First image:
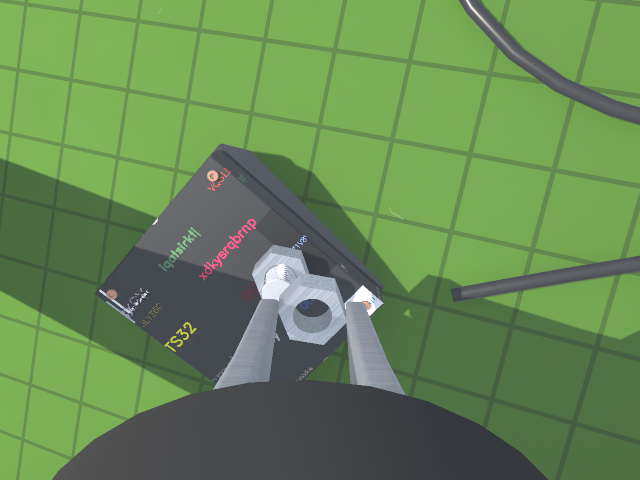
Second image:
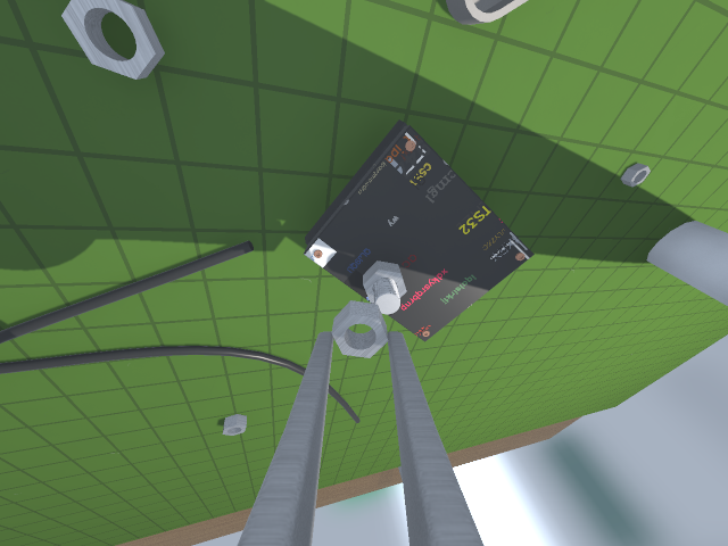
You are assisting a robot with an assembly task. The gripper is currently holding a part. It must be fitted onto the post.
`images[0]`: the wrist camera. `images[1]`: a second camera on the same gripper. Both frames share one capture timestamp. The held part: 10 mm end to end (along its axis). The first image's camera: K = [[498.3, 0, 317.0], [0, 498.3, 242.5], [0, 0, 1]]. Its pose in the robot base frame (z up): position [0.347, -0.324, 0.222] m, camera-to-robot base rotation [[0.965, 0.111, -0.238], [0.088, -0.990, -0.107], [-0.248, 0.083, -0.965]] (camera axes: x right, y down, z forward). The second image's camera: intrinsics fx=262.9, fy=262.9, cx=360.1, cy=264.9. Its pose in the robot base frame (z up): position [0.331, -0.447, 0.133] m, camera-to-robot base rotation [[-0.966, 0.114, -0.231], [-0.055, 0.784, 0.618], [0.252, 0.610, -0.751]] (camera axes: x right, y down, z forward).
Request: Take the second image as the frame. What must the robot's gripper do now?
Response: Tilt the part's tail end 3° to the far side, pivoting on its leading end. Shift the part 12.3 mm right and 1.2 mm to the near side. Then guide it straight on.
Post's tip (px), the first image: (278, 294)
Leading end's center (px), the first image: (312, 300)
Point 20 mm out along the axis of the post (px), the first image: (273, 320)
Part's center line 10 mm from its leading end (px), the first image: (312, 315)
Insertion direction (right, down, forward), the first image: [0.00, -0.31, 0.95]
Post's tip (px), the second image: (387, 304)
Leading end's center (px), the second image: (360, 321)
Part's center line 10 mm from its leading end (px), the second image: (360, 336)
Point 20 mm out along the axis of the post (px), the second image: (392, 334)
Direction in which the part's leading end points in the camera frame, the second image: [0.01, -0.39, 0.92]
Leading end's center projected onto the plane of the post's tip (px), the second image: (360, 308)
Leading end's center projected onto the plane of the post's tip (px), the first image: (312, 289)
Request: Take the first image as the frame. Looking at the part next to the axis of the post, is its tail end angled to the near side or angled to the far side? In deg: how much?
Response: 3° to the far side
